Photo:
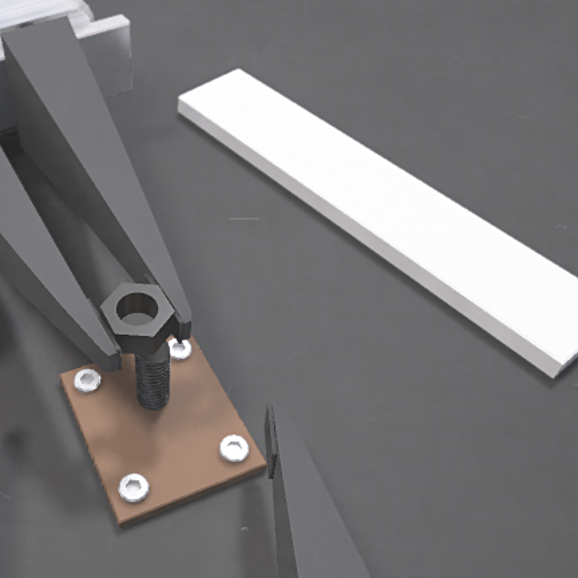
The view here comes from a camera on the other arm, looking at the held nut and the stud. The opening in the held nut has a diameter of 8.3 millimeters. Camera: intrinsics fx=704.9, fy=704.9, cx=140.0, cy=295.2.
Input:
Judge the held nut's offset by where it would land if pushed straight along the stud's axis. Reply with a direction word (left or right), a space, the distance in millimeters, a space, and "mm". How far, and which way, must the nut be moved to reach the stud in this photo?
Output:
right 3.0 mm
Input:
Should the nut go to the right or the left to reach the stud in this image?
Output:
The right
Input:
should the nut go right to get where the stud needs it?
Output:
yes
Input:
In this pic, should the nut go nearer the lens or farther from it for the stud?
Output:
Farther
